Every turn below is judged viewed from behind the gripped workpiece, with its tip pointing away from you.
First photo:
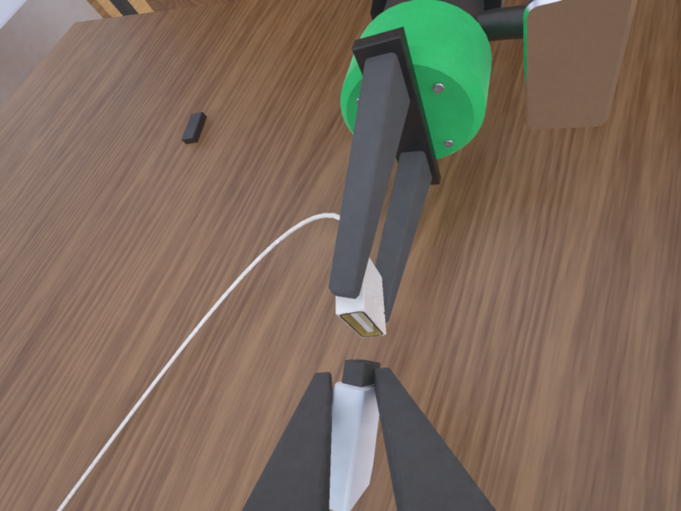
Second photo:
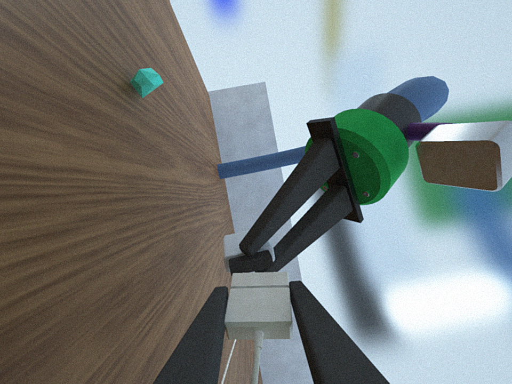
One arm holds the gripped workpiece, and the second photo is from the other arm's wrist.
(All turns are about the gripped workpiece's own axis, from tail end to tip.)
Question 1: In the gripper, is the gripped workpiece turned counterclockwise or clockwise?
counterclockwise
